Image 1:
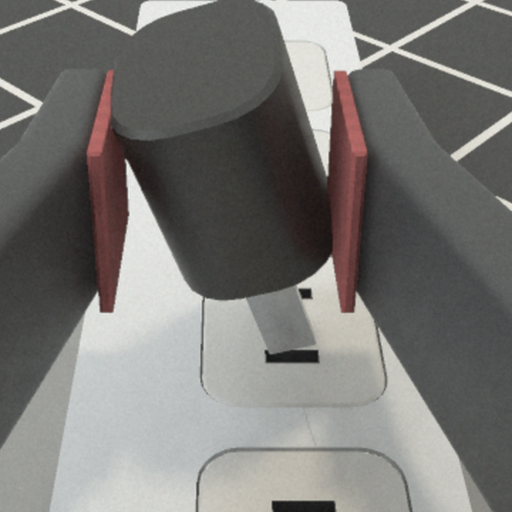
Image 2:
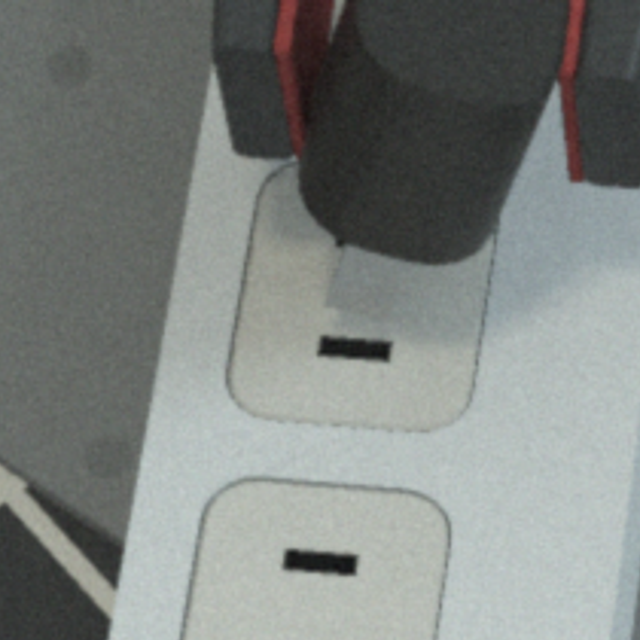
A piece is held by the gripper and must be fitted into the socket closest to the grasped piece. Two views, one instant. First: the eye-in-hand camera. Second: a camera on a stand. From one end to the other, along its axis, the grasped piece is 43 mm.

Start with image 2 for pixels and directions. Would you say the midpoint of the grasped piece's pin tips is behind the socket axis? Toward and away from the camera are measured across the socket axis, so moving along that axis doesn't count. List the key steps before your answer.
Image 2: tip at [363, 259], socket at [363, 294]
Image 1: tip at [290, 310], socket at [289, 323]
Let g be the gap along the axis, d the offset away from image 2's camera, and s the offset to the right in image 2
s ≈ 0.5 mm
In image 2 it looks 3.3 mm out along the axis: 0.54 g + 0.84 d = 3.3
In image 1 it looks 1.8 mm out along the axis: 0.73 g - 0.64 d - 0.23 s = 1.8
Solving: g = 3.9 mm, d = 1.4 mm
Final answer: Yes

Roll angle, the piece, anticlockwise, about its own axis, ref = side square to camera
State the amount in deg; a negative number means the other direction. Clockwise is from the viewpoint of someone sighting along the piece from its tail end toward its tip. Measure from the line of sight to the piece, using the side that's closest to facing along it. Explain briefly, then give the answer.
Across its tip, its midline runs from [332, 251] to [394, 267]
Square to the camera, that would run from [333, 247] to [393, 271]
So it's rolled about 9° anticlockwise
Final answer: 9

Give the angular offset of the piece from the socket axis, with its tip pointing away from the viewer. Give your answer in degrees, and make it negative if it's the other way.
-1
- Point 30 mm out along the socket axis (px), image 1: [297, 141]
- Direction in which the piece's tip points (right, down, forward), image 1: [0.29, 0.75, 0.60]
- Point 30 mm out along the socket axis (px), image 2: [338, 121]
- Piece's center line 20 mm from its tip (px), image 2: [411, 137]
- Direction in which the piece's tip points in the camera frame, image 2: [-0.28, 0.48, 0.83]
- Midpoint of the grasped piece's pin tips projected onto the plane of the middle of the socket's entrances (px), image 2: [367, 281]
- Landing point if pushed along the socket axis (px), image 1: [289, 331]
